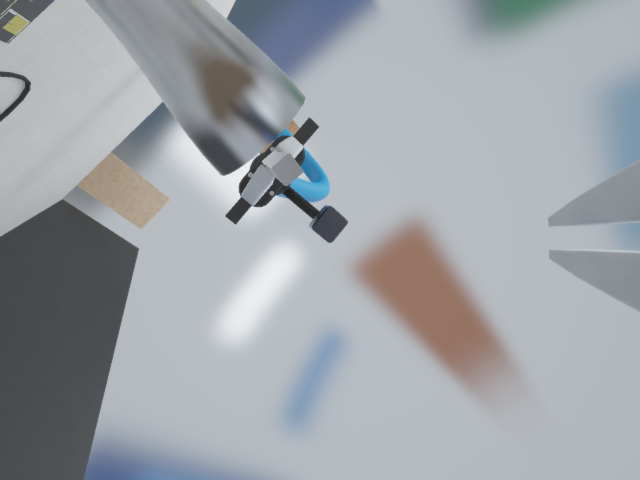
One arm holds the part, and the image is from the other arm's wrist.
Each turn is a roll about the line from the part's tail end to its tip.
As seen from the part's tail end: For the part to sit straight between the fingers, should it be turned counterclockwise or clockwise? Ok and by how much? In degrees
clockwise, 9°
